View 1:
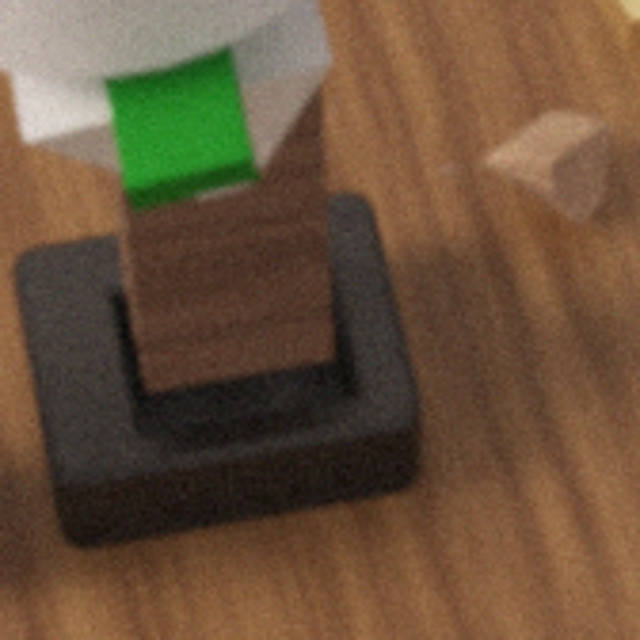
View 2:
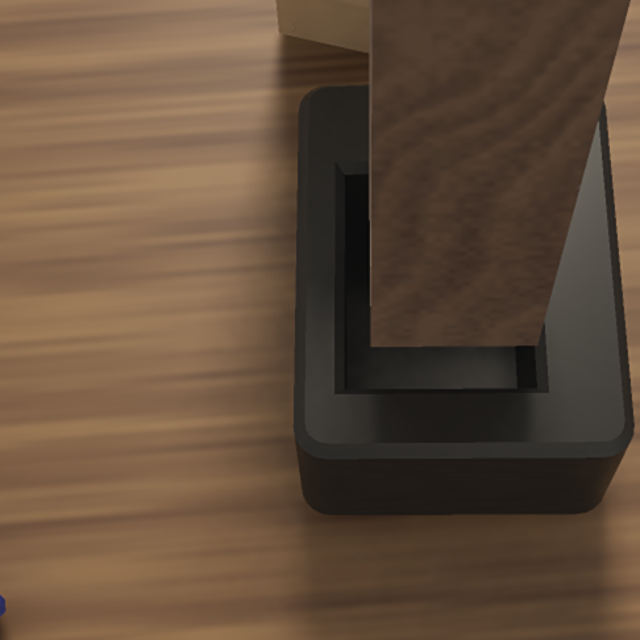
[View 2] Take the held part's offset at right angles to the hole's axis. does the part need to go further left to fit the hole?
yes
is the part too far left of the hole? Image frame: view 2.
no
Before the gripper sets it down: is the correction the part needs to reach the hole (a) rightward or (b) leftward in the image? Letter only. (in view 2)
b
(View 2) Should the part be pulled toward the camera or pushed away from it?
pulled
